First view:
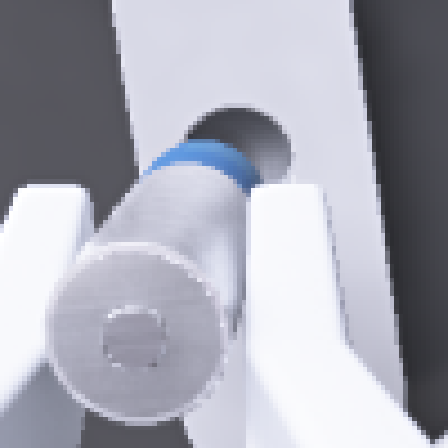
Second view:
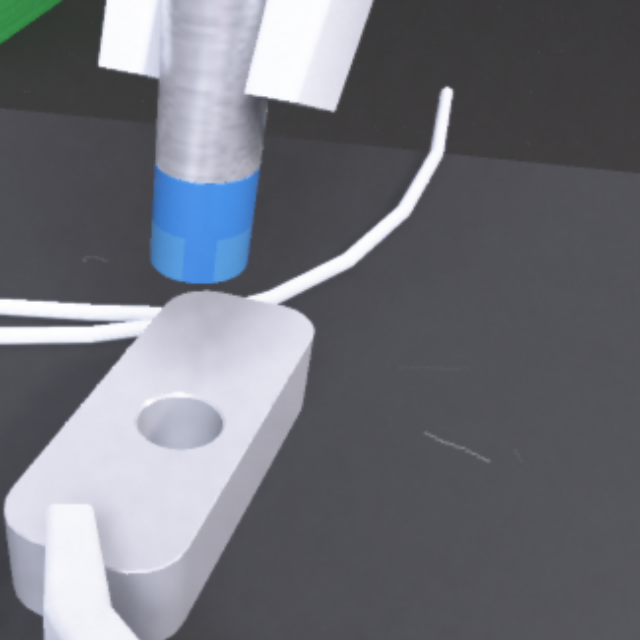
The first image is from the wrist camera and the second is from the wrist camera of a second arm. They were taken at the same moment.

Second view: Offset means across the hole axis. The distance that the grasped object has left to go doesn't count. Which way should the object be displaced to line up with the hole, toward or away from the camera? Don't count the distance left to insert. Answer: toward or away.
away

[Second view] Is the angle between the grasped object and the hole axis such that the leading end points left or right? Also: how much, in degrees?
2° left

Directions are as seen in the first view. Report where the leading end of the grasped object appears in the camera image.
(203, 204)

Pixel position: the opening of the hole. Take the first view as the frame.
(237, 163)

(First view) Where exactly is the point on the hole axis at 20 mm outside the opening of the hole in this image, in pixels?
(232, 185)

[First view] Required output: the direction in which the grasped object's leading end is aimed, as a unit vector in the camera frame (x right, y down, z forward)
[0.04, -0.14, 0.99]

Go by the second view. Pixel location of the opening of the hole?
(179, 420)

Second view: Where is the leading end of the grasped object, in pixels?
(198, 260)

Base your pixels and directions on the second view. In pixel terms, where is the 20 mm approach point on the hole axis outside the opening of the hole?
(183, 344)

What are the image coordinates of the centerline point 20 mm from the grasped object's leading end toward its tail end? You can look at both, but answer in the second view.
(207, 157)

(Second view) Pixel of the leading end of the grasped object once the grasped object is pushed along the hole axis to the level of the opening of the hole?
(189, 427)

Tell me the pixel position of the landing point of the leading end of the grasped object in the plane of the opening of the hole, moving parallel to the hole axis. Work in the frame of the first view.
(218, 157)

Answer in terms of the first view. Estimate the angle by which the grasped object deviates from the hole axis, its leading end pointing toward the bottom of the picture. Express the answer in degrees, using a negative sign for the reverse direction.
0
